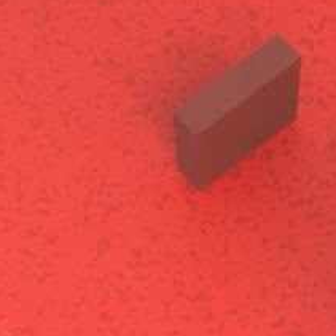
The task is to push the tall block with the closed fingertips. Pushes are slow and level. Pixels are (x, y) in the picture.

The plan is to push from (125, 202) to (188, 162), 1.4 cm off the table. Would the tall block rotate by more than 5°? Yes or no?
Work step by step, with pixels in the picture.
In the picture, it goes mostly right.
The center of mass is at (237, 115). Projected to the push's height, it's at (237, 132).
The push's line passes through the center of mass.
Pushing right, through the center of mass, slides it with almost no turn.
Answer: No
